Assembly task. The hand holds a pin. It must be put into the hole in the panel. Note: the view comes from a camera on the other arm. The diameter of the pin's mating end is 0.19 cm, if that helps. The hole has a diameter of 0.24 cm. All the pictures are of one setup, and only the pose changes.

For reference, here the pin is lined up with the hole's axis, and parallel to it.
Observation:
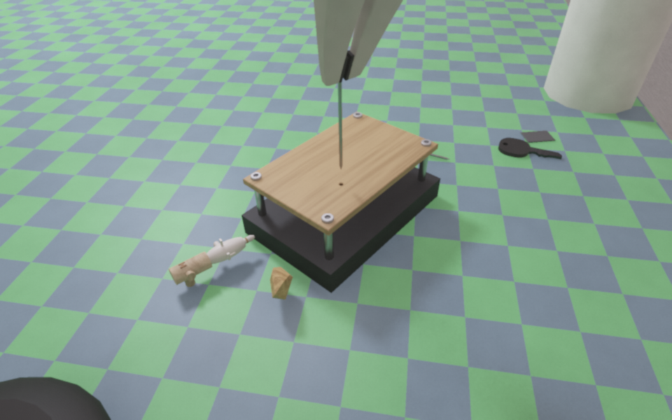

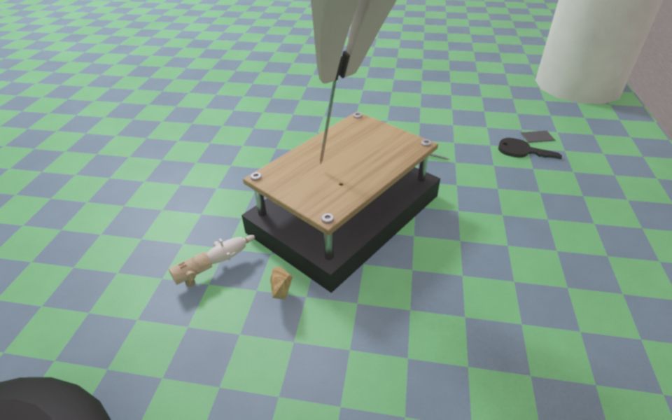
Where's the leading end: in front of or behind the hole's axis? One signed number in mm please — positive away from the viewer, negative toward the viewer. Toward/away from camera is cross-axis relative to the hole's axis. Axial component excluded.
14.0
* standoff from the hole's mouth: 3.9 mm

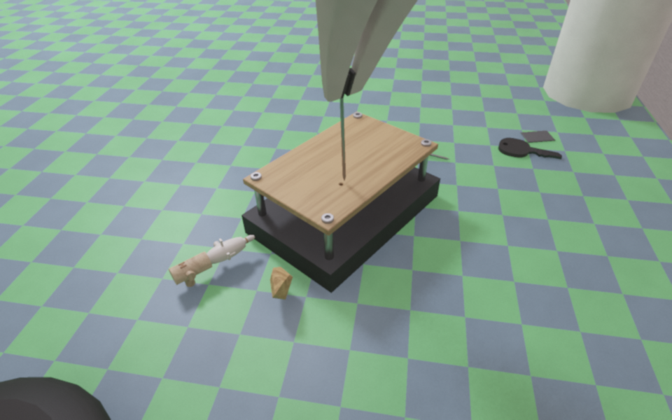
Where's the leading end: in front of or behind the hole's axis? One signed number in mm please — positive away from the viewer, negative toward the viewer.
1.1
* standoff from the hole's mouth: 1.4 mm

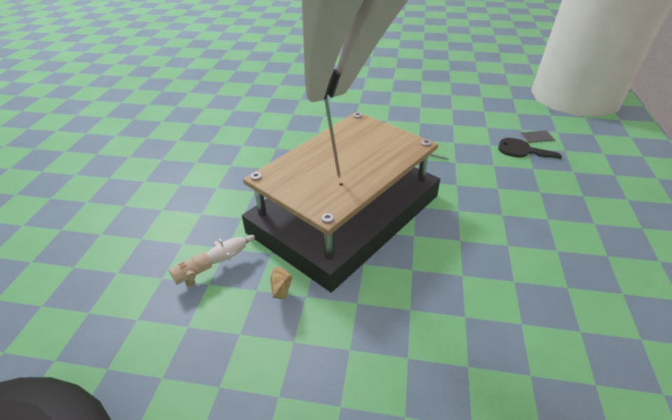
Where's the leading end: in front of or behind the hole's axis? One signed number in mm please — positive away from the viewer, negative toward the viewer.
2.2
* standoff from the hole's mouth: 2.3 mm

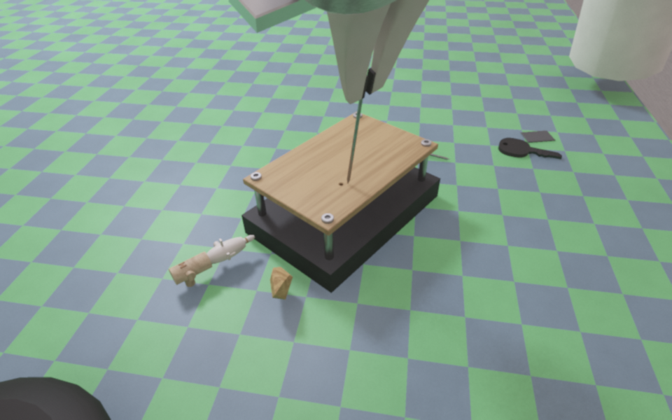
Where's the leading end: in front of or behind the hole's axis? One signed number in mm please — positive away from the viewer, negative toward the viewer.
-0.3
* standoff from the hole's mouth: 0.2 mm

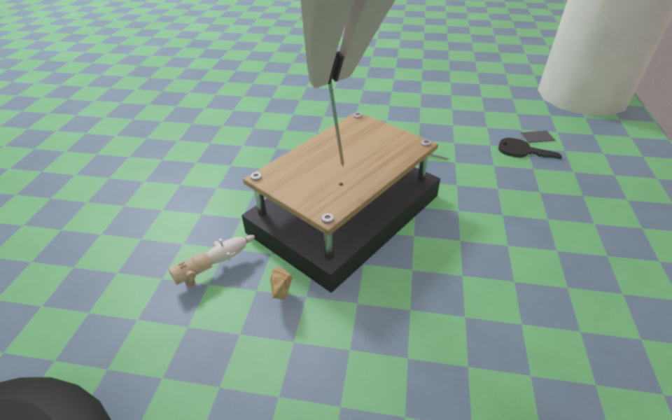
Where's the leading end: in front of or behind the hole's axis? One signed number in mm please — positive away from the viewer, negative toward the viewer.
-1.6
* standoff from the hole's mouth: 12.6 mm

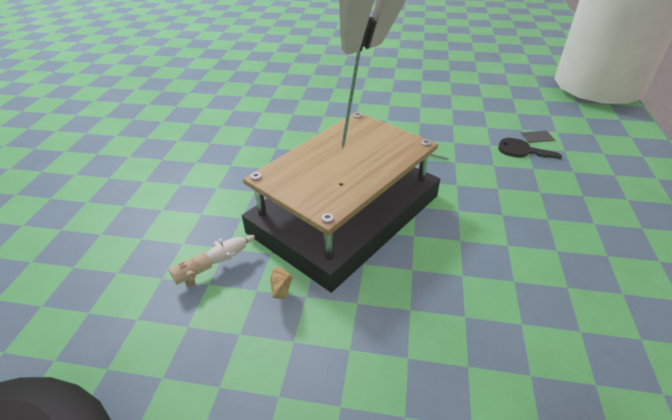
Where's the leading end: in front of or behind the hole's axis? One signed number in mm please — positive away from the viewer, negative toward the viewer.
-1.1
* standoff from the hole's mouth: 23.6 mm

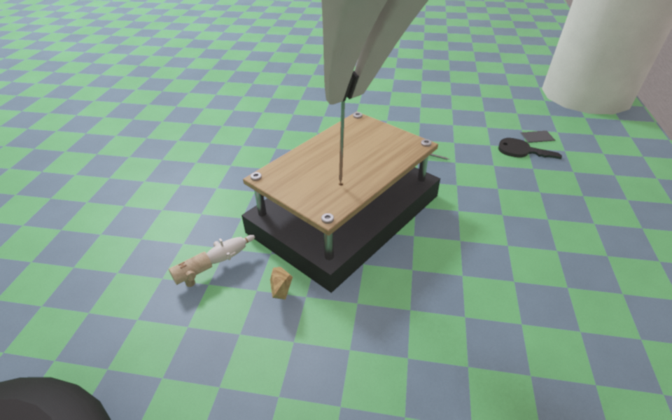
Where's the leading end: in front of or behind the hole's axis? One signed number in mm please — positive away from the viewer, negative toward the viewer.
-1.5
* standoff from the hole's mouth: 1.7 mm
